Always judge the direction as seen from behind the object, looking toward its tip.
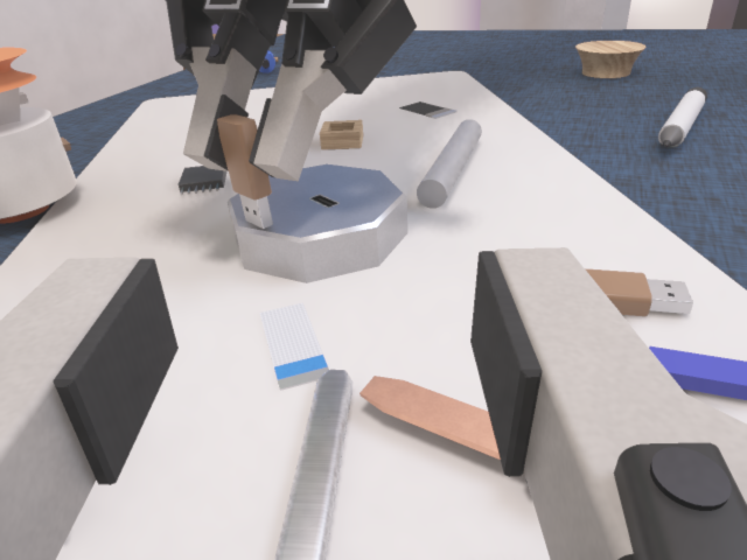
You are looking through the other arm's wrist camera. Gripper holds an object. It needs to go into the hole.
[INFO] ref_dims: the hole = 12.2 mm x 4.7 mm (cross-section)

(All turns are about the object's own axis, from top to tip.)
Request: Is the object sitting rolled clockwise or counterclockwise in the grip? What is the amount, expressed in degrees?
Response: clockwise, 20.8 degrees
